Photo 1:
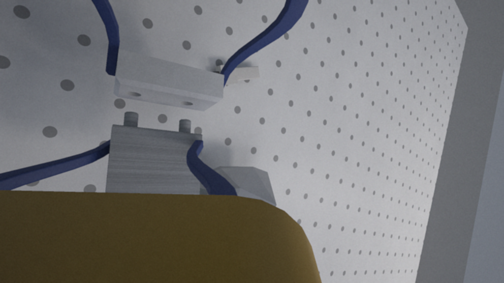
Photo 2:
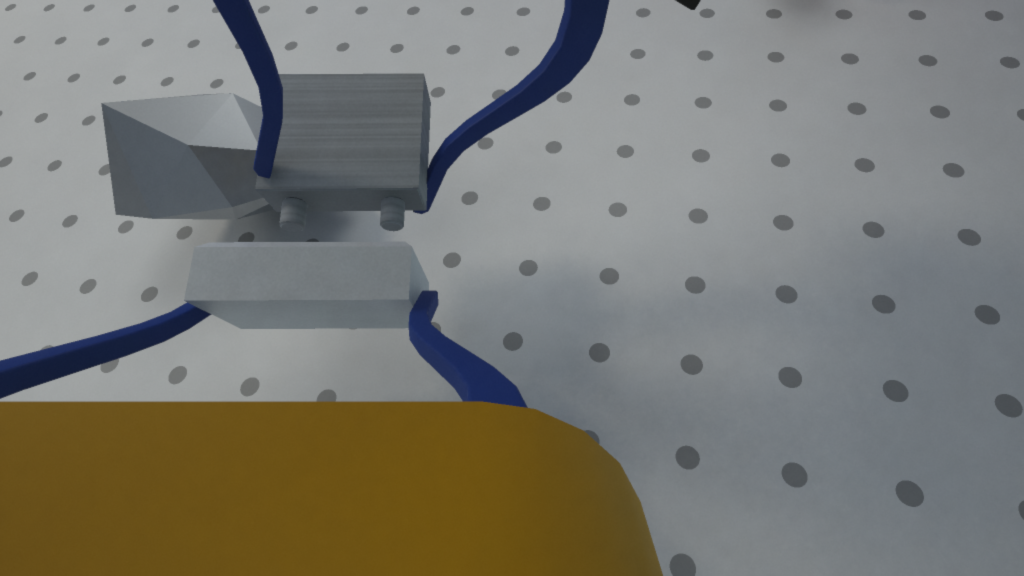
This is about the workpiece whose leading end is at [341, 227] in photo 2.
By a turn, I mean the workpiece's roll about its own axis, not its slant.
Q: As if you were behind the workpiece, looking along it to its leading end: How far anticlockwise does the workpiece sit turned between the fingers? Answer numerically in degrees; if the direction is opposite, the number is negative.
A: -30
